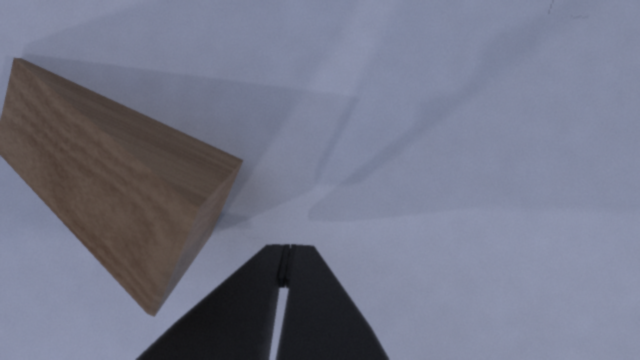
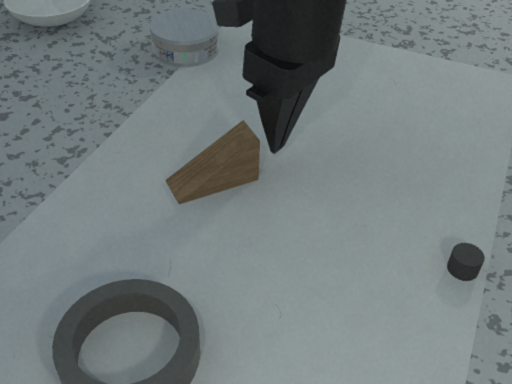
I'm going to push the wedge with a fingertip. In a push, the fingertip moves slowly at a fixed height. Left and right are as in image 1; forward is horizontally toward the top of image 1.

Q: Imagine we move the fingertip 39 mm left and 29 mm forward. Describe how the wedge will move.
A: It slides, and turns counterclockwise by about 5° (seen from above).

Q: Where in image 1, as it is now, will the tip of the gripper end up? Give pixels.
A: (170, 171)

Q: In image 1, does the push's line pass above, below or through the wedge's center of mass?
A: Above it
